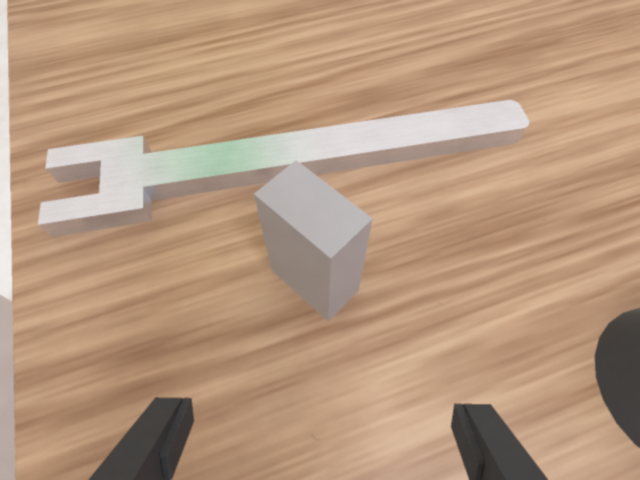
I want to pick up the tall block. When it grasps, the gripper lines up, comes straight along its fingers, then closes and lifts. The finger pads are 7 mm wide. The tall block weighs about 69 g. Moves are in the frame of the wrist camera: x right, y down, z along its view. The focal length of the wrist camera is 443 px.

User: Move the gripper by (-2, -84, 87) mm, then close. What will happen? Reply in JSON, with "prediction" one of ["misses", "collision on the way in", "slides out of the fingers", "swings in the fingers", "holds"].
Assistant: {"prediction": "misses"}

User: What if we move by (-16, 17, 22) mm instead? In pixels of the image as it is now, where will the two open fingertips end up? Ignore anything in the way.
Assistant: (161, 439) and (374, 444)

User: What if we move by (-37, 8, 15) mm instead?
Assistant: (72, 415) and (297, 420)
